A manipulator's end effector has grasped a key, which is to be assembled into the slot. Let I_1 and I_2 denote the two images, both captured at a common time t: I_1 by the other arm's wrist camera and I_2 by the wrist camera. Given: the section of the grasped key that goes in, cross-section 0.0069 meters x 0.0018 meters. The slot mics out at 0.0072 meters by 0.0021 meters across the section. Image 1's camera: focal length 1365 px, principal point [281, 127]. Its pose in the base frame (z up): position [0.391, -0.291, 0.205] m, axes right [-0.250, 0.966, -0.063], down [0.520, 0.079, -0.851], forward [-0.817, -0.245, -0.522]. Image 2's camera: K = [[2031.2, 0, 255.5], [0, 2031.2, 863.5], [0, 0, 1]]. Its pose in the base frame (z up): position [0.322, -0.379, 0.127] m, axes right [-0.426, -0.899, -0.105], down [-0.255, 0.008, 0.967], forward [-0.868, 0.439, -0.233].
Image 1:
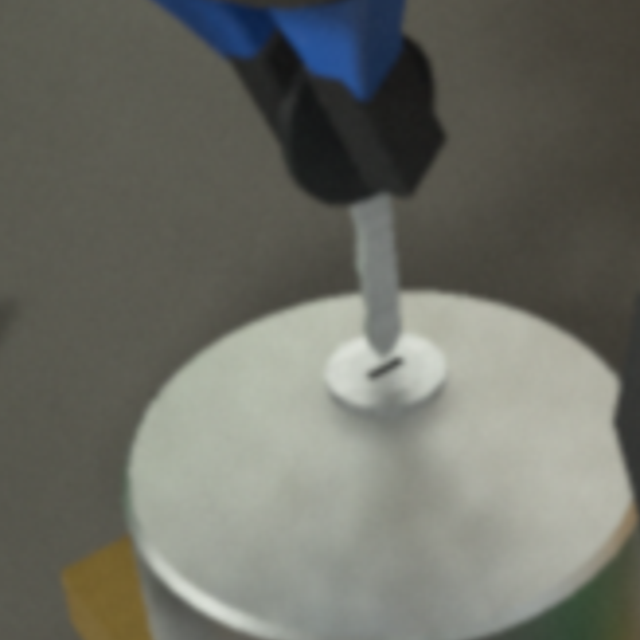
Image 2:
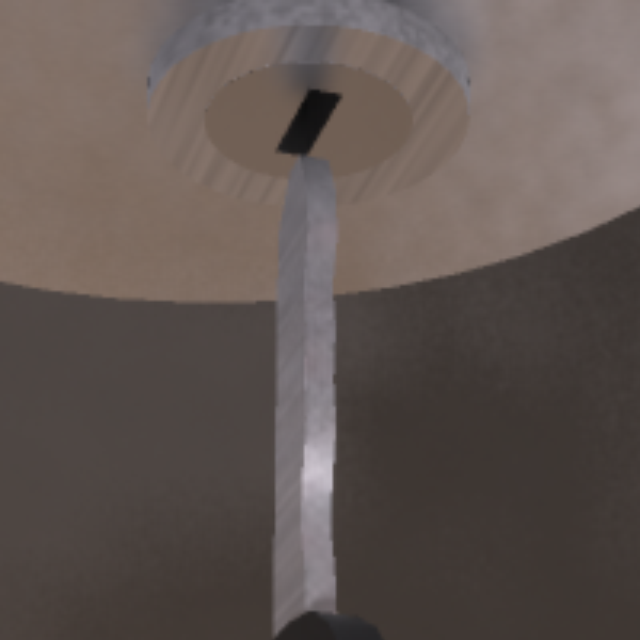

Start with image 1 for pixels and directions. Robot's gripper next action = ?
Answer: It's lined up and straight, so slide it straight in.
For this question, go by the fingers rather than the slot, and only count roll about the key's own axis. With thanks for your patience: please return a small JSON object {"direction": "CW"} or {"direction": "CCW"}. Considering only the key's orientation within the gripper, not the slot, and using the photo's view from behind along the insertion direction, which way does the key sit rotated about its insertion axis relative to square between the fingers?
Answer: {"direction": "CW"}
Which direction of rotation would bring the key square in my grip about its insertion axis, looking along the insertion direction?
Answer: Counterclockwise
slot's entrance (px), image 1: [385, 368]
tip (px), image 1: [383, 353]
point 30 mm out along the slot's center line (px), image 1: [369, 211]
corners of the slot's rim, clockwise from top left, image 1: [364, 374], [398, 356], [406, 362], [371, 380]
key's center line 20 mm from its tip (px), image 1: [373, 250]
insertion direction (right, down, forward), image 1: [0.12, 0.89, 0.45]
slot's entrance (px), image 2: [308, 123]
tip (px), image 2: [309, 166]
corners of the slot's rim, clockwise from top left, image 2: [309, 87], [343, 93], [306, 156], [274, 150]
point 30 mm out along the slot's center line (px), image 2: [303, 582]
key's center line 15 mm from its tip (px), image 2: [307, 391]
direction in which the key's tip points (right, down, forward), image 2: [0.01, -0.98, 0.21]
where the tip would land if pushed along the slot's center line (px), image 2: [309, 124]
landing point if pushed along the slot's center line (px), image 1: [385, 367]
